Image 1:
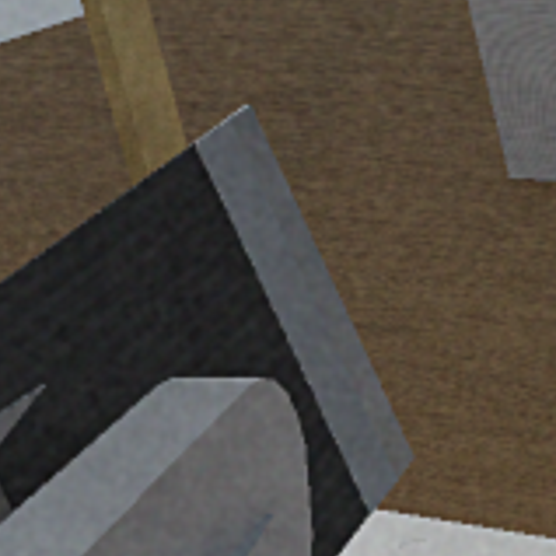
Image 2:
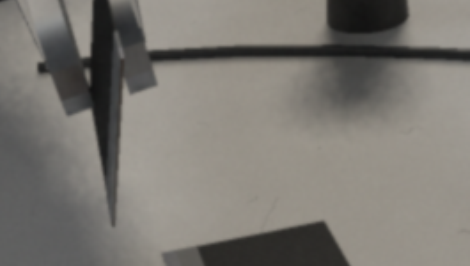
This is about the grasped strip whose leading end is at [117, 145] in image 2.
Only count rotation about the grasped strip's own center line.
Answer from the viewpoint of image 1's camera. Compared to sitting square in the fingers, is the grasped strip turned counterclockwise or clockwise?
Counterclockwise
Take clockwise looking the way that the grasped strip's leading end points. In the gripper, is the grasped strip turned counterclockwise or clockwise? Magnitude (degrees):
Counterclockwise, 20°
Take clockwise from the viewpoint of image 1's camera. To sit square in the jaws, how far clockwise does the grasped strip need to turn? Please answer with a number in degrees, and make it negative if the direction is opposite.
20
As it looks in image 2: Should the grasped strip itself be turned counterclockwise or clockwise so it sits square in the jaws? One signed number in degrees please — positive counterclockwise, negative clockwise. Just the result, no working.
20
